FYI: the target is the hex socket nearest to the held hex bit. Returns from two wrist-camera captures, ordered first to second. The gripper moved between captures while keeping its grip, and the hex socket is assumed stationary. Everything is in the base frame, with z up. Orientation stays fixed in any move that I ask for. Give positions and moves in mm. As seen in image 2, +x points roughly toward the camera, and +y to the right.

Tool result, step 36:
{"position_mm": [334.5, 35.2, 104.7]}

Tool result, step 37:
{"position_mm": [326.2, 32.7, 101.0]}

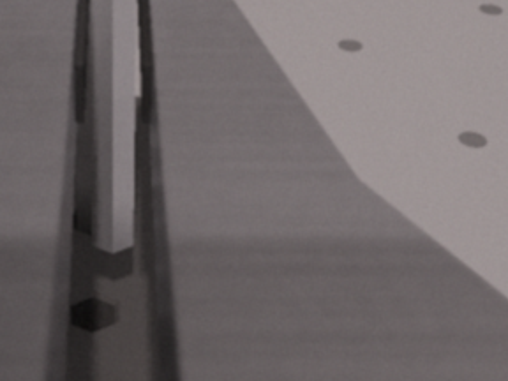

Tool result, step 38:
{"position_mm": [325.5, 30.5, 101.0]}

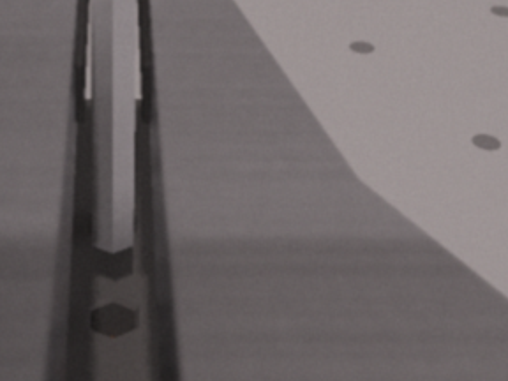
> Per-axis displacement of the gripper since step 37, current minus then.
[-0.7, -2.2, 0.0]
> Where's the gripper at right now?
[325.5, 30.5, 101.0]
